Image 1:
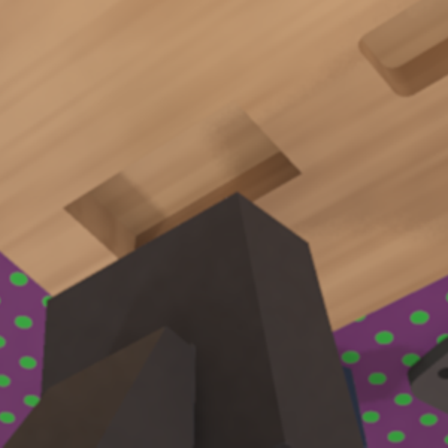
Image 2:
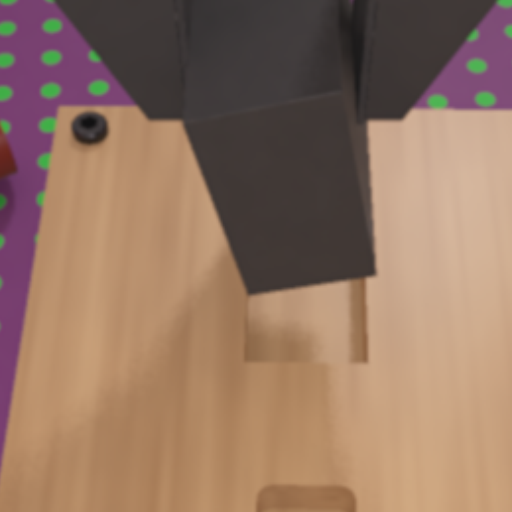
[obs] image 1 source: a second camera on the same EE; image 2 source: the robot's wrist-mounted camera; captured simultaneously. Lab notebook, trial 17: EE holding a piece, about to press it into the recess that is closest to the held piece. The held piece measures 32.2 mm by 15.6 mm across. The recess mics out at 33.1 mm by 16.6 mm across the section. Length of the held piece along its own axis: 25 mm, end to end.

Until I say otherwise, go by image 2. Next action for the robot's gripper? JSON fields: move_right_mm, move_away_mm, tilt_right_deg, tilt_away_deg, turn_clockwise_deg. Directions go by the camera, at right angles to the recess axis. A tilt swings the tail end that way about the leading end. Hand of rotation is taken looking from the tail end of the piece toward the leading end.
{"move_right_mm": 0.0, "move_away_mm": -0.2, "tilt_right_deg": 13, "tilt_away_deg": -1, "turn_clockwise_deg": 1}
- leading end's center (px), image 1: [175, 270]
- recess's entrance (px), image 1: [179, 191]
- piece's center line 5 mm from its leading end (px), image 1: [179, 309]
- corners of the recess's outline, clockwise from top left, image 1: [62, 207], [234, 99], [302, 173], [132, 271]
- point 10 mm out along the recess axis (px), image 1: [178, 245]
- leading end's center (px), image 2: [309, 188]
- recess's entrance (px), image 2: [306, 264]
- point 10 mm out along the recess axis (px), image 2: [308, 212]
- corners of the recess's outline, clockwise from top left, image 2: [250, 176], [362, 177], [368, 363], [244, 362]
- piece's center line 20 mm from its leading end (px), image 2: [274, 46]
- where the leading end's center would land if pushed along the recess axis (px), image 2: [306, 263]
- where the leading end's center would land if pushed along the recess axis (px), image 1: [178, 191]

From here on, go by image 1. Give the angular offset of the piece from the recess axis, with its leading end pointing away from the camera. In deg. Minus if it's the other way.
-10.9

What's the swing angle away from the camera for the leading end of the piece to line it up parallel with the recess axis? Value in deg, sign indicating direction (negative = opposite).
10.9
